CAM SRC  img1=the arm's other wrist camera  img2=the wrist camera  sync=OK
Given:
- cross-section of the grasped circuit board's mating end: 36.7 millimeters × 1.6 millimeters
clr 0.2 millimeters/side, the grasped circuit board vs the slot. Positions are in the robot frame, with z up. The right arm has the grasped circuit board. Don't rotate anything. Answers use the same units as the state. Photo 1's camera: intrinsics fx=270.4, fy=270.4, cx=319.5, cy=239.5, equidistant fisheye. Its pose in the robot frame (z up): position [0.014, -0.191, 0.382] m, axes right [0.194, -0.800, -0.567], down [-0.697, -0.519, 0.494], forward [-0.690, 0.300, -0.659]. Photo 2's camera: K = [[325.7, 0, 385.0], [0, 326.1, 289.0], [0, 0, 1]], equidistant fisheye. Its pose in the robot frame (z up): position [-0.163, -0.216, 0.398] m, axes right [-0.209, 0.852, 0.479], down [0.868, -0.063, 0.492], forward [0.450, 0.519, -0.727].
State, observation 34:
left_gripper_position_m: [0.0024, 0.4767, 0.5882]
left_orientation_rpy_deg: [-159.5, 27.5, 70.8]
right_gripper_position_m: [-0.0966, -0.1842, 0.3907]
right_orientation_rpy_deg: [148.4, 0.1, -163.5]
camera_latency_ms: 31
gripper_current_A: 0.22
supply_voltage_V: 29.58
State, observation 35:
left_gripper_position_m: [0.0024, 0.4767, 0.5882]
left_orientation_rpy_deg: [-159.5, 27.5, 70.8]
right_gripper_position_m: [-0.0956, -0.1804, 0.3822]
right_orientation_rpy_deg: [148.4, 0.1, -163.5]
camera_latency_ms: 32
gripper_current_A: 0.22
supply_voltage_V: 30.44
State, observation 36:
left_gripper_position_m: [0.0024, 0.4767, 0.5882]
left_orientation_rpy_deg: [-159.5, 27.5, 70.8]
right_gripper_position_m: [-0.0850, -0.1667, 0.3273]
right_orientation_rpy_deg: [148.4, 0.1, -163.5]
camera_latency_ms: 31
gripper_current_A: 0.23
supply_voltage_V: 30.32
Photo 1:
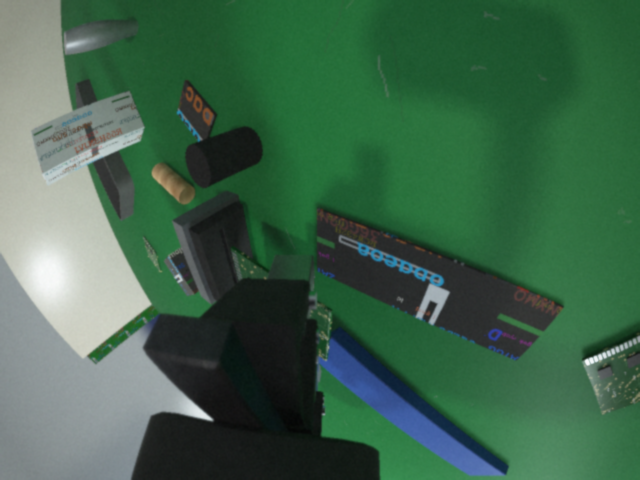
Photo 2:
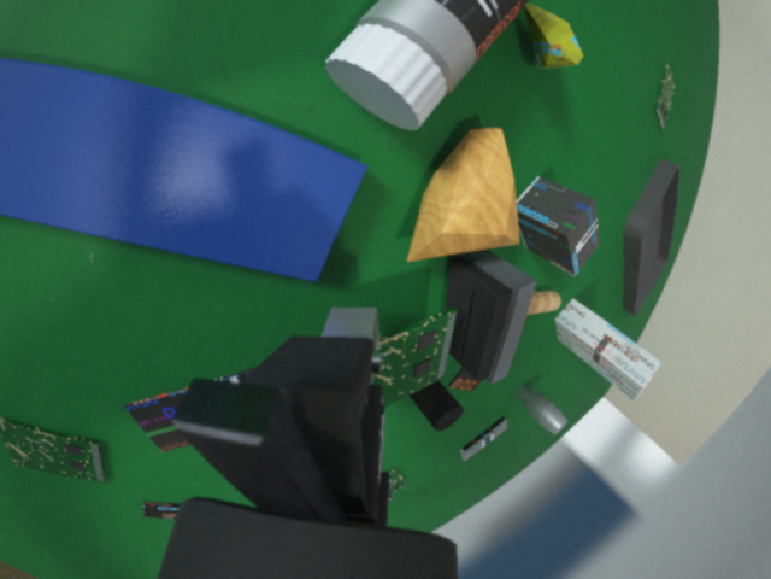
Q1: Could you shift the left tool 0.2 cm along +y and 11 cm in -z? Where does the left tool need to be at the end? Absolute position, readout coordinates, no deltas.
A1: [0.0024, 0.4787, 0.4782]
